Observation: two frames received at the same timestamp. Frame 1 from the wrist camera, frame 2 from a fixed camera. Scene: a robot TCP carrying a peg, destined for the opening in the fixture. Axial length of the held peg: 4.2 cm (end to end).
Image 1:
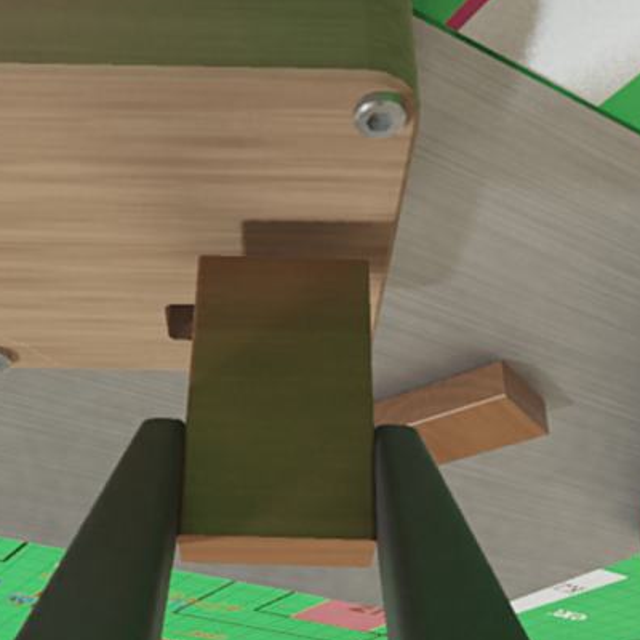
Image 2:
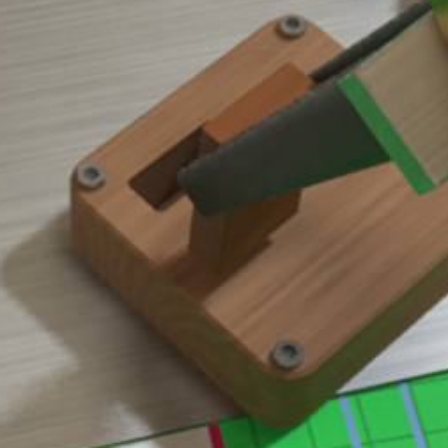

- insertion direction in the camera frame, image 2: [-0.06, 0.60, 0.79]
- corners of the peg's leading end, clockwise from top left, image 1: [197, 254], [370, 259], [363, 299], [201, 295]
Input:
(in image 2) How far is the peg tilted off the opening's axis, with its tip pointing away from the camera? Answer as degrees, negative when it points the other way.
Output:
0
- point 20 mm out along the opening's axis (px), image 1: [239, 429]
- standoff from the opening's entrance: 7 mm
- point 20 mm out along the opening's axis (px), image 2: [189, 109]
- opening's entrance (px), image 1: [242, 323]
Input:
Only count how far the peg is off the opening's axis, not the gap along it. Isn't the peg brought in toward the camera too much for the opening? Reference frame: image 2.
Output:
Yes
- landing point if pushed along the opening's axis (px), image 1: [283, 236]
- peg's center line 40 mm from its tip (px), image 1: [276, 540]
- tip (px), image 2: [243, 229]
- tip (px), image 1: [283, 277]
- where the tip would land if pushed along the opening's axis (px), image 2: [241, 248]
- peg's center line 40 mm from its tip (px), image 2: [262, 113]
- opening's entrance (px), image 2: [185, 165]
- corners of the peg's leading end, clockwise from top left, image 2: [186, 247], [267, 183], [299, 211], [218, 276]
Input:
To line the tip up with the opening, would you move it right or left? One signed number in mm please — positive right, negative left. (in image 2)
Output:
-13
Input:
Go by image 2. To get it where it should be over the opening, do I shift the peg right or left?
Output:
left
